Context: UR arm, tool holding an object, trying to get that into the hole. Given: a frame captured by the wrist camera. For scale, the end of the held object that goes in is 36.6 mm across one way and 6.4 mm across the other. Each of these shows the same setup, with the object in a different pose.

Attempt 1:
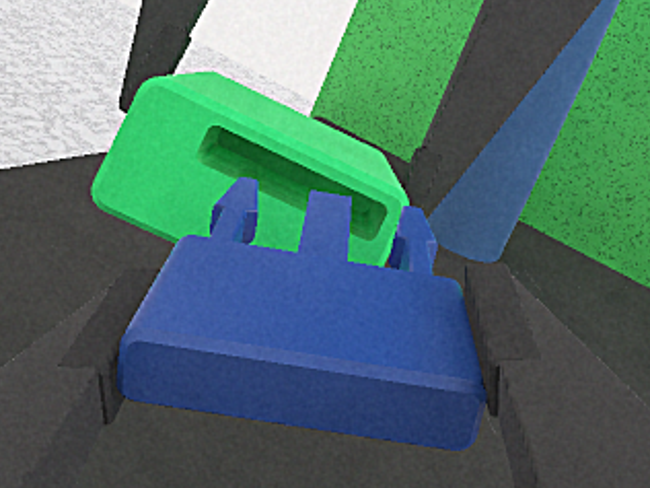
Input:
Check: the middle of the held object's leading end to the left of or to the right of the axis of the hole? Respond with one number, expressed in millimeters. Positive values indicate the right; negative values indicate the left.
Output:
7
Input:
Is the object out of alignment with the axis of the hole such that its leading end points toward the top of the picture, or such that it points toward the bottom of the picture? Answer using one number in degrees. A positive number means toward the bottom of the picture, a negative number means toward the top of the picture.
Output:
-12
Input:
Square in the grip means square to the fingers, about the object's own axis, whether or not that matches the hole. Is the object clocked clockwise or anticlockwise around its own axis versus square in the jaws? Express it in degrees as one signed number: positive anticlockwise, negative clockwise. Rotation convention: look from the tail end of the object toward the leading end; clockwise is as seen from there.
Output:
-12
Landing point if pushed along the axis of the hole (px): [328, 196]
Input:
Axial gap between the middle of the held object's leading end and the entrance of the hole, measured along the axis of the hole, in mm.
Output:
Can't tell exactly from nearly end-on: probably 8 to 23 mm. A side view would settle it.

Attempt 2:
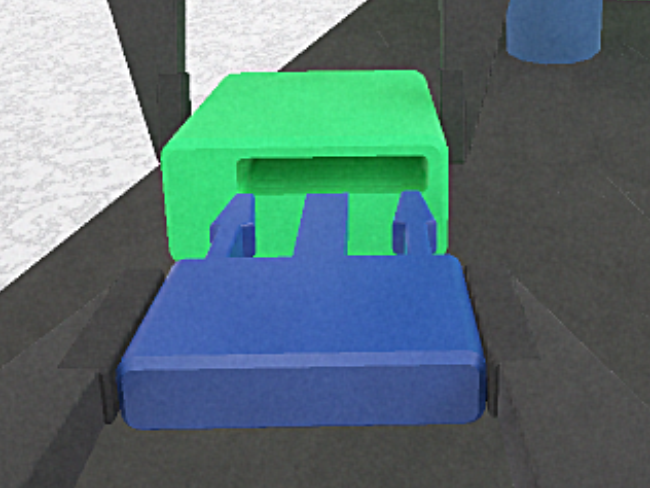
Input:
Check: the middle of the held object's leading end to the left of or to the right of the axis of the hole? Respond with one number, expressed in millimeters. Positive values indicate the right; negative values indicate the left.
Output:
0
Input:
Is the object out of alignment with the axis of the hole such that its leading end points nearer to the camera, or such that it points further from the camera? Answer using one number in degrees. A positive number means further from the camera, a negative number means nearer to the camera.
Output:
0
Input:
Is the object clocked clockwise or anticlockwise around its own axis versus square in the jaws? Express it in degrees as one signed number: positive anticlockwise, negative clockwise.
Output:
0
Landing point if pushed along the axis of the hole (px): [332, 175]
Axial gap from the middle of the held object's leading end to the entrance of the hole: 16 mm
